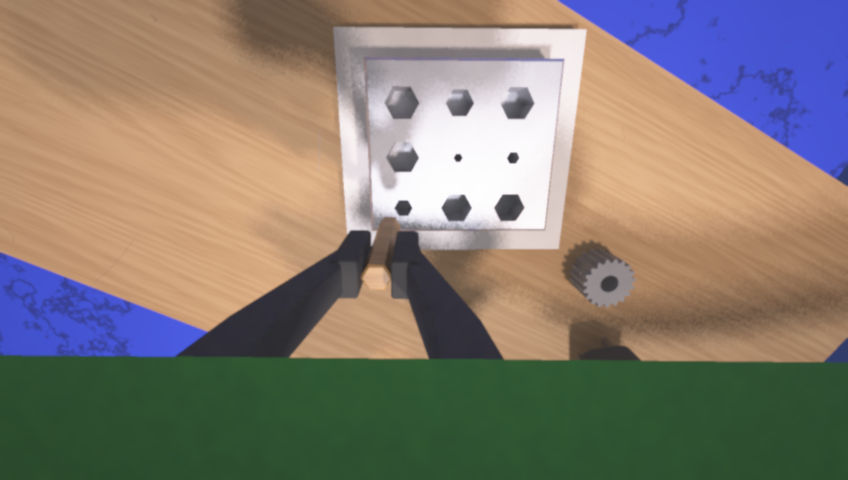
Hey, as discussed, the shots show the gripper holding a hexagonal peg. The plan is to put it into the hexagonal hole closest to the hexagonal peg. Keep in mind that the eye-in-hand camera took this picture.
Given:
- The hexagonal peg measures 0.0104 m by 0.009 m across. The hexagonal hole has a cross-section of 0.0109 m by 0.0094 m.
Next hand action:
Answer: Tilt the hexagonal peg's back end 3° up in the image, pivoting on its leading end. Shift the hexagonal peg 6 mm right and 2 mm up in the image. Then guide it straight in.

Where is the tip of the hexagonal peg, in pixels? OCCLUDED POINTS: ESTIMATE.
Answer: [389, 225]

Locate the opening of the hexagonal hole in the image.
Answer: [403, 208]

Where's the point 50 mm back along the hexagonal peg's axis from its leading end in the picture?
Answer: [378, 268]

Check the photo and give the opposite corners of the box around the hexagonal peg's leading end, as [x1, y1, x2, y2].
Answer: [381, 217, 398, 233]

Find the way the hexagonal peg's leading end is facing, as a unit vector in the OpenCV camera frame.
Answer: [-0.02, -0.34, 0.94]

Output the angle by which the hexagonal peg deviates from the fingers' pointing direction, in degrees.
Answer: 3°

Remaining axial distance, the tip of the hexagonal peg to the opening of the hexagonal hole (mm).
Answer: Can't tell exactly from nearly end-on: roughly 26 to 46 mm. A look from the side would help.

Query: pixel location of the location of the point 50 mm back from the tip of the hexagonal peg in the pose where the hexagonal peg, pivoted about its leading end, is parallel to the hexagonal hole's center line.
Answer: [379, 262]

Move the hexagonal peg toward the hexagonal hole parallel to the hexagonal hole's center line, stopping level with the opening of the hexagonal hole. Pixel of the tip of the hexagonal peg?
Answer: [393, 211]

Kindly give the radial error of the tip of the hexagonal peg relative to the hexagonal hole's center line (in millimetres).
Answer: 6 mm
